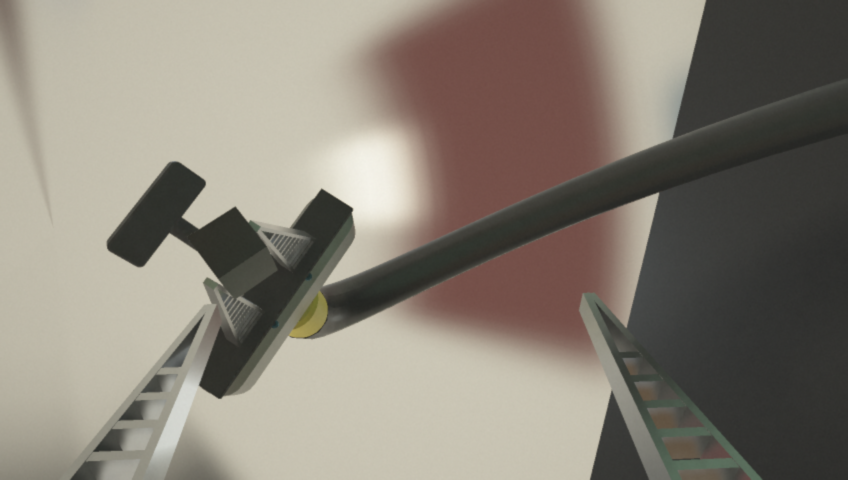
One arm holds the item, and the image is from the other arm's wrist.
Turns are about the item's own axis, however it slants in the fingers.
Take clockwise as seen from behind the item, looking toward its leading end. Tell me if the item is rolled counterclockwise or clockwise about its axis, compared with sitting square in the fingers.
Counterclockwise
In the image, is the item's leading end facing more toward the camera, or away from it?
Toward
